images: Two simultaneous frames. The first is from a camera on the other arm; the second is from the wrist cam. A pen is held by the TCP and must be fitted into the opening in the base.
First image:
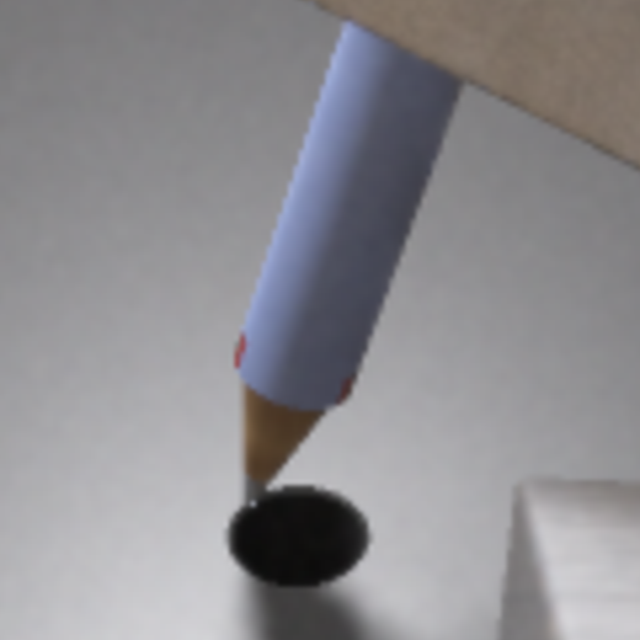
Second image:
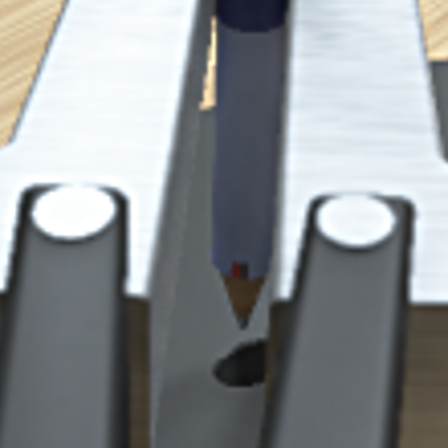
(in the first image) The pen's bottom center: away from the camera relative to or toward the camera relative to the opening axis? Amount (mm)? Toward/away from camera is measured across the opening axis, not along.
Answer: Away, 0.6 mm
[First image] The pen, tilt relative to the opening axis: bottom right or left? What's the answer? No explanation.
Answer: Left
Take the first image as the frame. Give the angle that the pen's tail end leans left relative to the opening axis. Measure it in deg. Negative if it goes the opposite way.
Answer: -17
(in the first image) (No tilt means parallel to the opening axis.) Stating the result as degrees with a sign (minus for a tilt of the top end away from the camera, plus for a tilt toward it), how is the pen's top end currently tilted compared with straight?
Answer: -7°
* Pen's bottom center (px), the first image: (247, 502)
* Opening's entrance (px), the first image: (298, 535)
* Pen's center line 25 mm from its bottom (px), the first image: (371, 149)
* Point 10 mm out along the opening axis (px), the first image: (296, 412)
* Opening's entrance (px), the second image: (252, 362)
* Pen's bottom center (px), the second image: (242, 328)
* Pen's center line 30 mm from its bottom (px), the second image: (250, 89)
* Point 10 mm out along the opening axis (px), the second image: (233, 275)
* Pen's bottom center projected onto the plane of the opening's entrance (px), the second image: (247, 347)
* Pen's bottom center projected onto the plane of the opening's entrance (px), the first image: (248, 529)
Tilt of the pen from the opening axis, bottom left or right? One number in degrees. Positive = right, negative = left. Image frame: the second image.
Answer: -11
